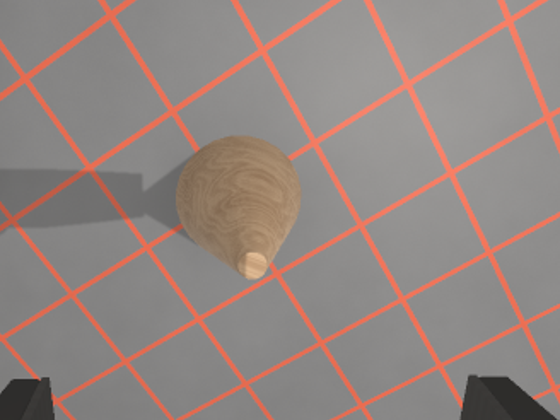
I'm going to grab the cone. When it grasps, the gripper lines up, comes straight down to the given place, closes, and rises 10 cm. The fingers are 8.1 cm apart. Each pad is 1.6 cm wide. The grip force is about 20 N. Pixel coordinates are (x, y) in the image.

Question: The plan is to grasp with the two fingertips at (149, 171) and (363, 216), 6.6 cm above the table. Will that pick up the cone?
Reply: No
